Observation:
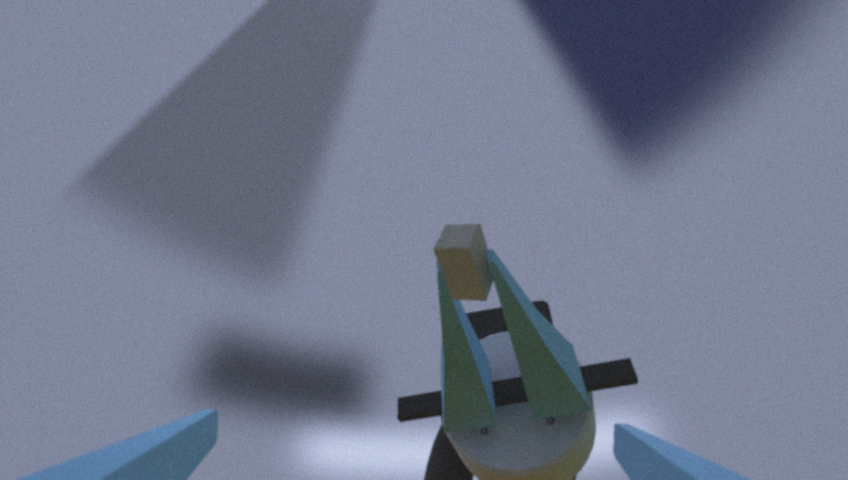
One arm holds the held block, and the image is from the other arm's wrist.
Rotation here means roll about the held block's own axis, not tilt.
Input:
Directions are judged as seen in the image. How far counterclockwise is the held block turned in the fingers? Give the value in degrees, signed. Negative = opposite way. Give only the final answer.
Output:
-19

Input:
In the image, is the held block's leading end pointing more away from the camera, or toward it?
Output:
Toward

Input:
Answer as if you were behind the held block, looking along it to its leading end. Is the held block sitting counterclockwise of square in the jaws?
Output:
Yes

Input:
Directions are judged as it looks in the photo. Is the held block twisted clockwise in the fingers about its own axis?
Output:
Yes
